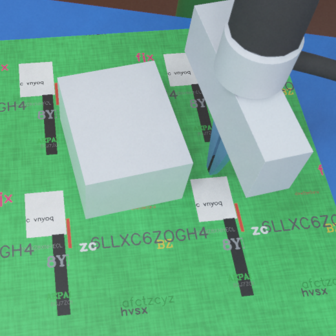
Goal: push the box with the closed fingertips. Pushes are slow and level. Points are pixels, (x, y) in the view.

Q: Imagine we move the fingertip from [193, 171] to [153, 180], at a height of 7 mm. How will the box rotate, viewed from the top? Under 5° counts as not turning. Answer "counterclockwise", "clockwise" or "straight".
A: clockwise
